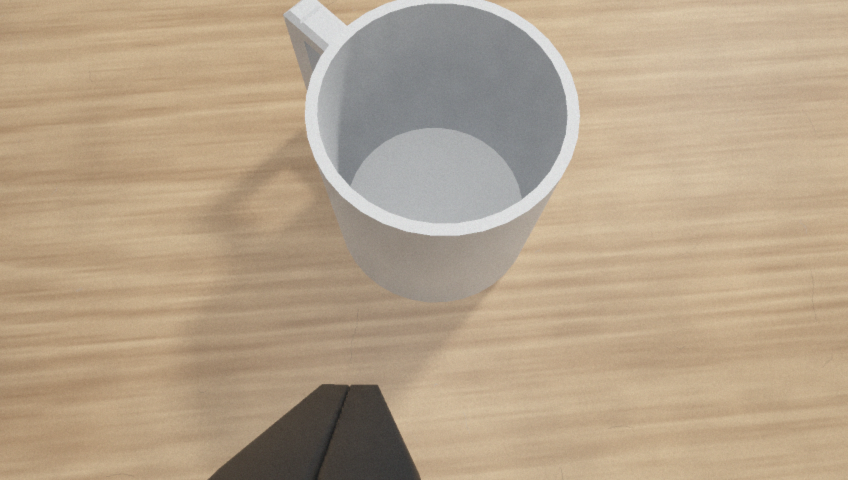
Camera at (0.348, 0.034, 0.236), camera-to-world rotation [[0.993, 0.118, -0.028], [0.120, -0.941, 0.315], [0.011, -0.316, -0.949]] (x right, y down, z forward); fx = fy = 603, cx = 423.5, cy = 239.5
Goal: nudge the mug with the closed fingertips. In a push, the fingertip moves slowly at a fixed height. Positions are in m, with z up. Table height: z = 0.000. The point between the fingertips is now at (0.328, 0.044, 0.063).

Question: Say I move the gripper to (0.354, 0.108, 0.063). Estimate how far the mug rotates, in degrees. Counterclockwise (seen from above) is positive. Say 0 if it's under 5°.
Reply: 15

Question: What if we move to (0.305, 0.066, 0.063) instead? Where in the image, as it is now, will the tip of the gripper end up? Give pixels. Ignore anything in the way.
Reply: (282, 308)

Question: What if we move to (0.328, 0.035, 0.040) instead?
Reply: (353, 431)

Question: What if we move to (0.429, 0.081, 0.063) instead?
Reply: (710, 310)
